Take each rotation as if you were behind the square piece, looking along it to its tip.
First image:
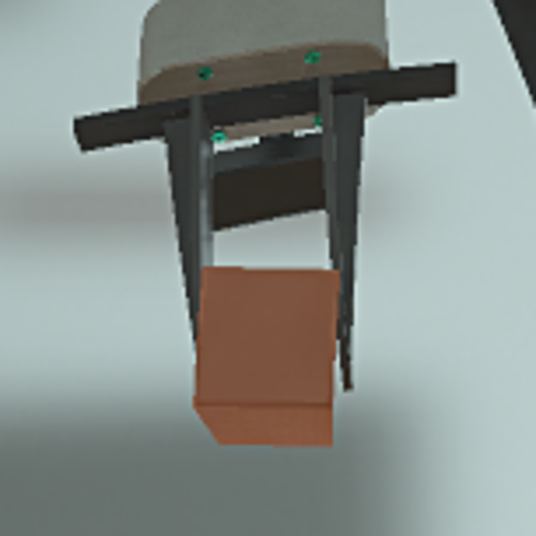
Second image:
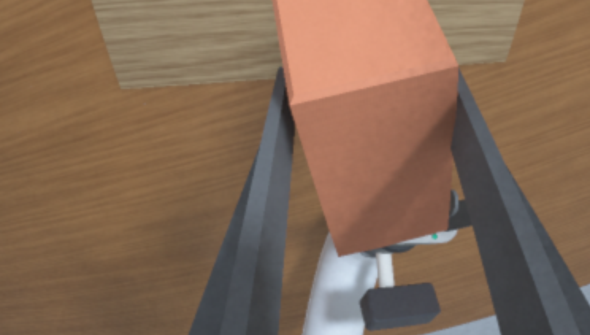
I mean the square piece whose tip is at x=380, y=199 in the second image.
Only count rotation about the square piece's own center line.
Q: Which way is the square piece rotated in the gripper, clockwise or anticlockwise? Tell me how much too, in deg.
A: Anticlockwise, 9.2°
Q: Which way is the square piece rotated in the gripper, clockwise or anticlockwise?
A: Anticlockwise
